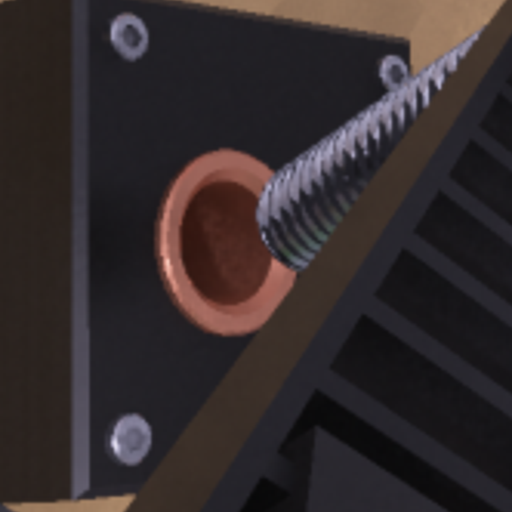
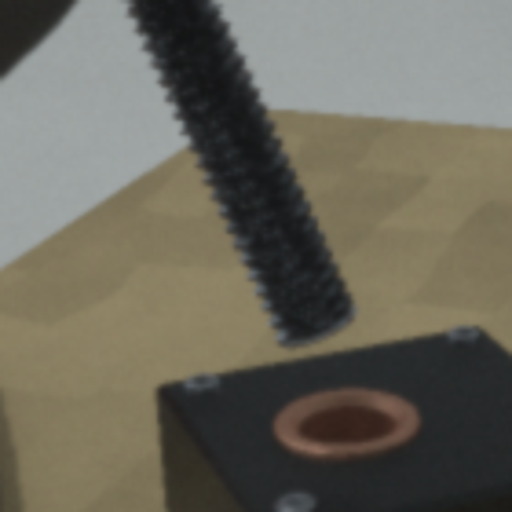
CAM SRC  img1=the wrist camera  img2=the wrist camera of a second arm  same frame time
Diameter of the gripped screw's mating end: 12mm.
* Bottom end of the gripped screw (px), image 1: x=306, y=221
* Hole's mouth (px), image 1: x=235, y=241
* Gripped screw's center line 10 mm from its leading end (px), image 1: x=351, y=192
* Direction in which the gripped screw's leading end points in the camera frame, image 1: [-0.58, 0.39, 0.71]
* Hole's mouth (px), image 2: x=347, y=419
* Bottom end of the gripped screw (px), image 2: x=319, y=328
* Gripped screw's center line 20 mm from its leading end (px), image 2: x=258, y=194
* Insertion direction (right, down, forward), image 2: [-0.01, 0.92, 0.39]
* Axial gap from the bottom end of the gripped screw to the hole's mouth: 14 mm
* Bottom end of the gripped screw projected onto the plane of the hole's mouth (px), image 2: x=323, y=422
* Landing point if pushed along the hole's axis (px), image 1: x=213, y=235
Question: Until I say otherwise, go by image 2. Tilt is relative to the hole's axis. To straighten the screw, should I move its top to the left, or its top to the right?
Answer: Top to the right
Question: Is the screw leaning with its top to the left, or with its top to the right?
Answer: Top to the left
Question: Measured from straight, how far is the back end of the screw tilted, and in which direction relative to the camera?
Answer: 4.3°, away from the camera
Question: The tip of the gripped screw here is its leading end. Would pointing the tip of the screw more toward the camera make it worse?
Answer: Yes
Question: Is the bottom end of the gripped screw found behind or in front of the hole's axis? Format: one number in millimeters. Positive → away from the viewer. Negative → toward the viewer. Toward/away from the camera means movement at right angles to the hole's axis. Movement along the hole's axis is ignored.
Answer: -1
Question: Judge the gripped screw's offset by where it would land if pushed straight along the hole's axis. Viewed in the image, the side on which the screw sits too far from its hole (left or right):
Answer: Left
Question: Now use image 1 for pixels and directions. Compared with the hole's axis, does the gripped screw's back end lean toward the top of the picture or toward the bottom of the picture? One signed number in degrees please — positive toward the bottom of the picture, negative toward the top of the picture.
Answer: -12.8
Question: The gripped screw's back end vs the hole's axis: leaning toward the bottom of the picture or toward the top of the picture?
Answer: Up
